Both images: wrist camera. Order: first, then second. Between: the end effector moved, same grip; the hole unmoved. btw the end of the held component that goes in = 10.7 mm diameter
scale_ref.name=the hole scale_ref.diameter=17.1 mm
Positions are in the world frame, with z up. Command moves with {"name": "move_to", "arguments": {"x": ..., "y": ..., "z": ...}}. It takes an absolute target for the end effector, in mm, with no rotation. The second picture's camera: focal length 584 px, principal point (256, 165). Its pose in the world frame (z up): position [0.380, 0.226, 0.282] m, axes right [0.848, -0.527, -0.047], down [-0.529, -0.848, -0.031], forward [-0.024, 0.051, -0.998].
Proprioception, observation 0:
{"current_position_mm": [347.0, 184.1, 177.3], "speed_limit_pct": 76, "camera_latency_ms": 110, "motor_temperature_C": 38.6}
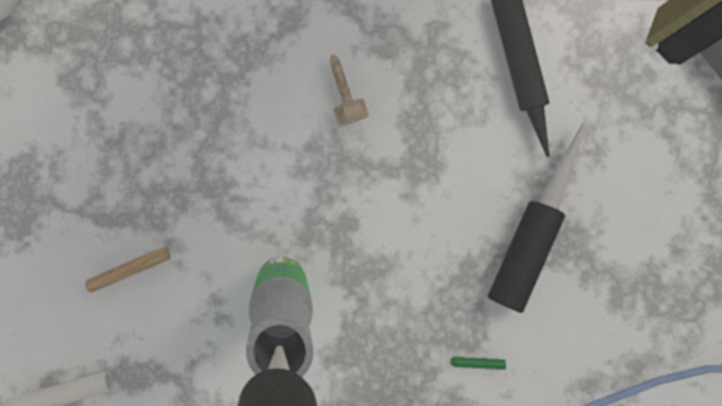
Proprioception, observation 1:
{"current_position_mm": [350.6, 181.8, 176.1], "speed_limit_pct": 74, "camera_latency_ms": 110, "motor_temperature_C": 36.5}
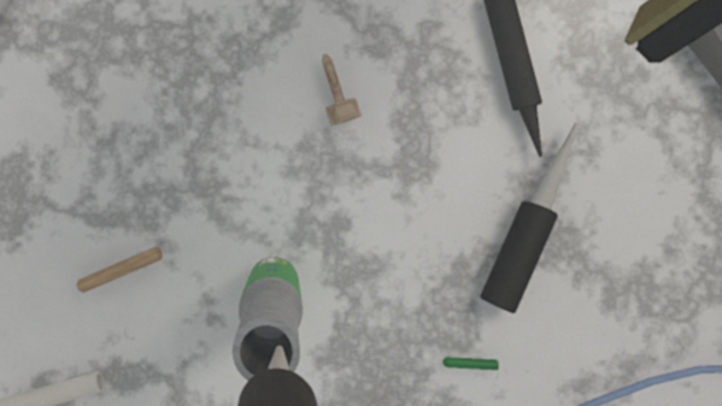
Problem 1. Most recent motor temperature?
36.5 C
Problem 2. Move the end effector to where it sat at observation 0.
{"name": "move_to", "arguments": {"x": 347.0, "y": 184.1, "z": 177.3}}
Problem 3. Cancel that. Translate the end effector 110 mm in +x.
{"name": "move_to", "arguments": {"x": 460.6, "y": 181.8, "z": 176.1}}
